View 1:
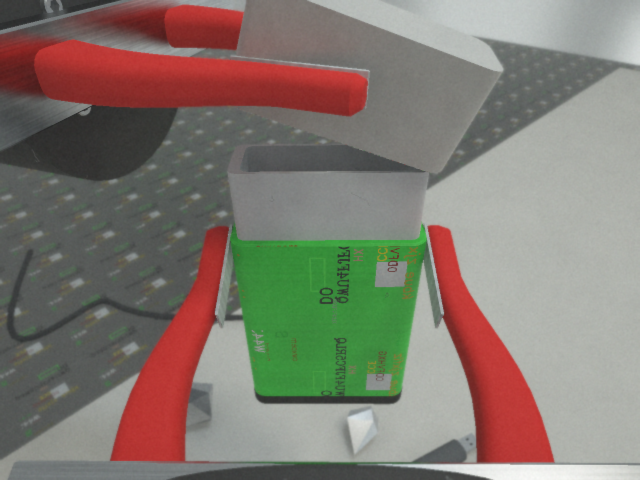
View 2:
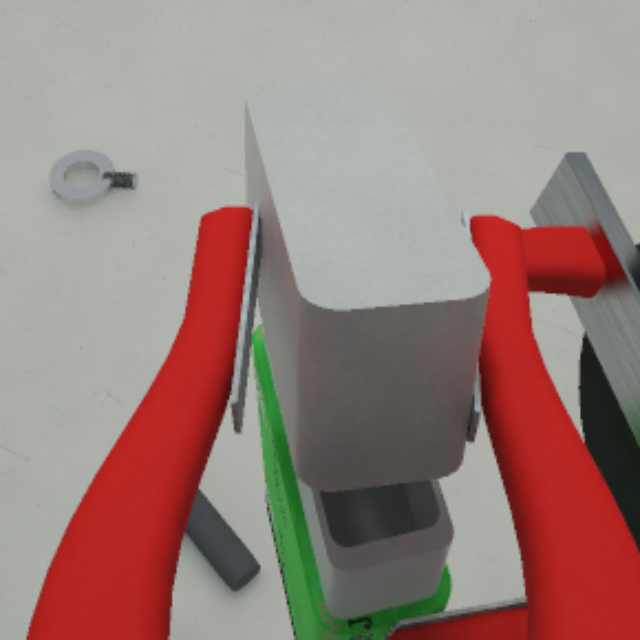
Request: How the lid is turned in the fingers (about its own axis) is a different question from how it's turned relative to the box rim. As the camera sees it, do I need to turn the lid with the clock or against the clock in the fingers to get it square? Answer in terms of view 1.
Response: with
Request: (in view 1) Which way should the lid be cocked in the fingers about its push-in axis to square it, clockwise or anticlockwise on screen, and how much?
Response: clockwise, 13°
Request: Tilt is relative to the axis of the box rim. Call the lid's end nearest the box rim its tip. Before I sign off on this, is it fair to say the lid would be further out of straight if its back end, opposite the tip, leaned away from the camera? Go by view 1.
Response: No
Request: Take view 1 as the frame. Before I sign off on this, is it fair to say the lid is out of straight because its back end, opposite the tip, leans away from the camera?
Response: No
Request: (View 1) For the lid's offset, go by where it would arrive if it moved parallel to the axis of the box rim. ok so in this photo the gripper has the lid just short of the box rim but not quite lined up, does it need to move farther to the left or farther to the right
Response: farther to the left
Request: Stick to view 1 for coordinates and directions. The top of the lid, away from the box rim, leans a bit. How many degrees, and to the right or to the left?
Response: 19° to the right
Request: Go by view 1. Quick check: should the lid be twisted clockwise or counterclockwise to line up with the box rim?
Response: counterclockwise
